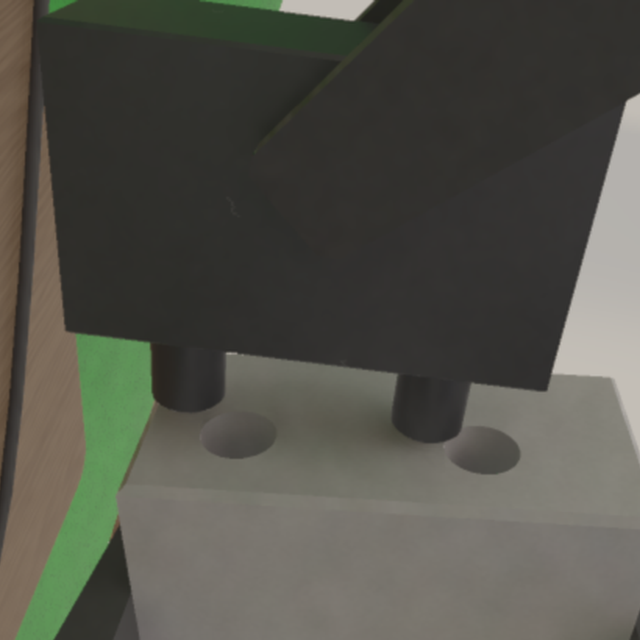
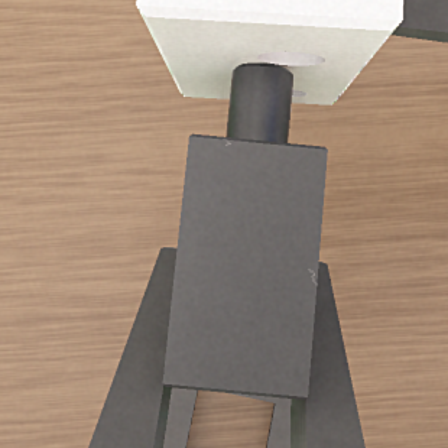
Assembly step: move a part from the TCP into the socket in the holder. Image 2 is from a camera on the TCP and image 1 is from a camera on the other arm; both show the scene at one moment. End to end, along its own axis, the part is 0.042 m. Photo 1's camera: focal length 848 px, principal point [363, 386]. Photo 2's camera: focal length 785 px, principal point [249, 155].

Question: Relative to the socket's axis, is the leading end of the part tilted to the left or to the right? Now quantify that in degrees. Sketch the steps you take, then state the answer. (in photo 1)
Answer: Leading end at [307, 410]
30 mm back along its center line: [330, 163]
If it were straight, that would be at [308, 165]
The difference has a component of 21.1 px to the right
At about 10.14 px/mm, that's 21.1 / 10.14 = 2.1 mm
Its rear end leans asin(2.1 / 30) = 4° that way, so its leading end points to the left
=> left, 4°
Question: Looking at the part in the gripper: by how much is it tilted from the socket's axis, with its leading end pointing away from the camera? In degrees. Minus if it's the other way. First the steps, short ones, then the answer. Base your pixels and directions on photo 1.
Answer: If it were straight, the part would be seen about 53° from end-on
It's seen about 55° from end-on
Its rear end leans 55 - 53 = 2° further from the camera, so its leading end points nearer to the camera
=> -2
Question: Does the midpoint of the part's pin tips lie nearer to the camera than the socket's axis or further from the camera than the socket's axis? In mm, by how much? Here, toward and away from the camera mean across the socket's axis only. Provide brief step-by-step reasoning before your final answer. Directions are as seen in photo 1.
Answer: Photo 1: leading end at [307, 410], socket at [360, 441]
Photo 2: leading end at [259, 92], socket at [285, 78]
Let g be the gap along the axis, d the offset away from photo 1's camera, and s the offset to the right in photo 1
s ≈ -6.3 mm
In photo 1 it looks 3.4 mm out along the axis: 0.78 g + 0.63 d + 0.03 s = 3.4
In photo 2 it looks -3.9 mm across the axis (right is positive): -1.0 d - 0.01 s = -3.9
Solving: g = 1.4 mm, d = 4.0 mm
=> further, 4.0 mm
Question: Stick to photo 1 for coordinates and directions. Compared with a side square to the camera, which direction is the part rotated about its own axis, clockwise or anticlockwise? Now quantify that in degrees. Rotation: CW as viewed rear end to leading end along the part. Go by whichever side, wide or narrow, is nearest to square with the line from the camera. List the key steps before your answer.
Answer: Across its leading end, its midline runs from [154, 391] to [460, 429]
Square to the camera, that would run from [152, 396] to [459, 423]
So it's rolled about 3° clockwise
=> clockwise, 3°
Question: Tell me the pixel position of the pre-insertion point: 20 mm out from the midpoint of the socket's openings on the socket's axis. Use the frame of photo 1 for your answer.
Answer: [367, 289]
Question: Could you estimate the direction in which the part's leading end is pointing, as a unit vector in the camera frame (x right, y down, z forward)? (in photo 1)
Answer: [-0.11, 0.83, 0.54]
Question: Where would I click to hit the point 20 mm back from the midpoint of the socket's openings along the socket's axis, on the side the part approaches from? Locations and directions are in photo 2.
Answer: [278, 213]
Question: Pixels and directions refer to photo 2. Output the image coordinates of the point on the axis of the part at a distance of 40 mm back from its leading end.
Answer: [234, 353]
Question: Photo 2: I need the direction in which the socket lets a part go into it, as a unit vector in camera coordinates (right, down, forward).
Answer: [0.06, -1.00, 0.08]
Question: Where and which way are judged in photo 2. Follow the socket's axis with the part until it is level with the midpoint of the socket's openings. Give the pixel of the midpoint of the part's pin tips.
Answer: [259, 83]
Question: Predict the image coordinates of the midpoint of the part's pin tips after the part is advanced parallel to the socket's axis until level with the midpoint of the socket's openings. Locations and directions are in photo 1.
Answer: [307, 419]
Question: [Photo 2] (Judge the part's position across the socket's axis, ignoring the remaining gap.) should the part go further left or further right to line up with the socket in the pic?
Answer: further right
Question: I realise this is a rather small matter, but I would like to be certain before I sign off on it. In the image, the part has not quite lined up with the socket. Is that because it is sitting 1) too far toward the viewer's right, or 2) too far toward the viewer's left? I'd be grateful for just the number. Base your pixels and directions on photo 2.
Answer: 2
